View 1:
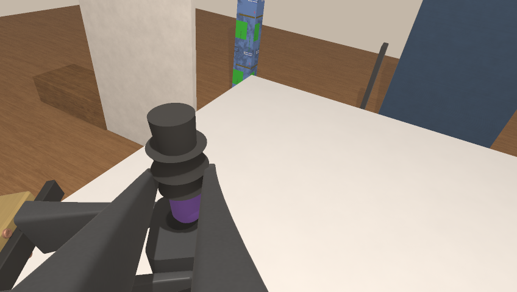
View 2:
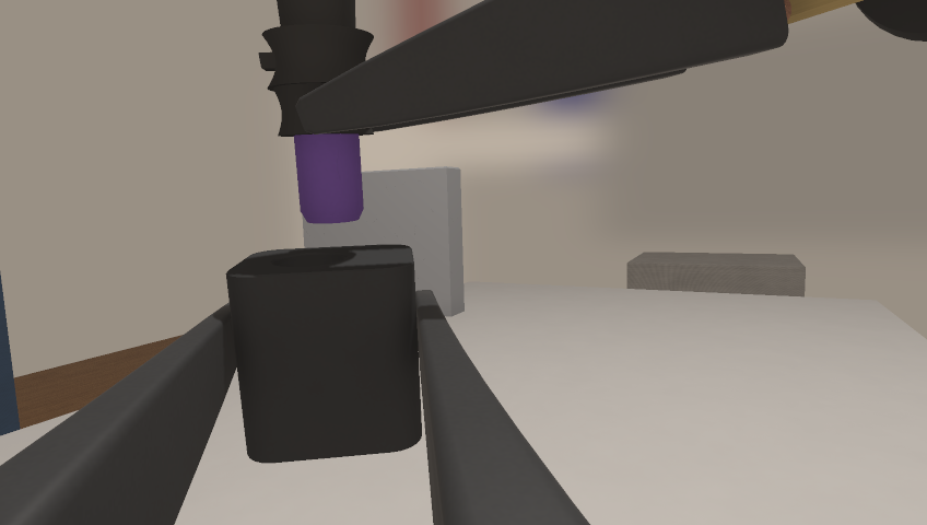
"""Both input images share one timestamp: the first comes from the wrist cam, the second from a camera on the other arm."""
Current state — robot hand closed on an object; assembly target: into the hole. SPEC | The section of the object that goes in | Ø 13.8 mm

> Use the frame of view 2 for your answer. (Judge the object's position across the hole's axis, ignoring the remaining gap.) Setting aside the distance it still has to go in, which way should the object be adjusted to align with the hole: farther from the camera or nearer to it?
Nearer
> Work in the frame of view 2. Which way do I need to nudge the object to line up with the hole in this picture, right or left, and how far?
Left, 5.7 mm
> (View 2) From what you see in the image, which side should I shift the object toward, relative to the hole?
The left
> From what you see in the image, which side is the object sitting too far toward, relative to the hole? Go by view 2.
The right
